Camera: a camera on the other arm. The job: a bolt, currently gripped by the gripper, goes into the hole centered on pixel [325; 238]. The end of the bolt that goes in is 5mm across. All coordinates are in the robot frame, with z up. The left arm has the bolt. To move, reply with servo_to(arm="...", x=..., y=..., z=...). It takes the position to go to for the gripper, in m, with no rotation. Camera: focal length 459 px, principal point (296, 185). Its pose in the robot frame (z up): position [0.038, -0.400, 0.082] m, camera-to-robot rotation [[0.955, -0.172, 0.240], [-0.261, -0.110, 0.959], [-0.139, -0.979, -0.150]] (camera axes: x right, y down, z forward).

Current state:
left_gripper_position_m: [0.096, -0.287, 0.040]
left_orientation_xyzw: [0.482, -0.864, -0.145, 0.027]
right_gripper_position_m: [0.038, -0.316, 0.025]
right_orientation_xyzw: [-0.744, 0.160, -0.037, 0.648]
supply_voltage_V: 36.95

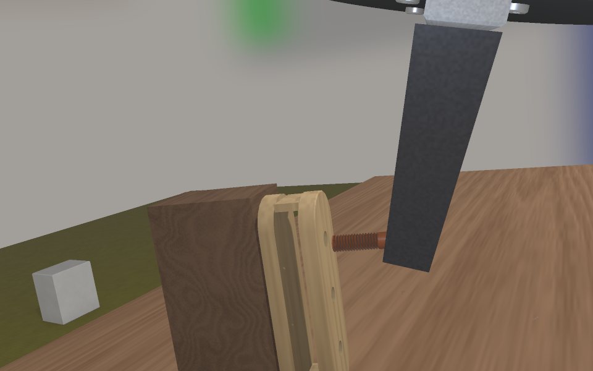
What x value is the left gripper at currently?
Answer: 0.096

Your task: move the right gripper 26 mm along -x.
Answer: servo_to(arm="right", x=0.012, y=-0.316, z=0.025)
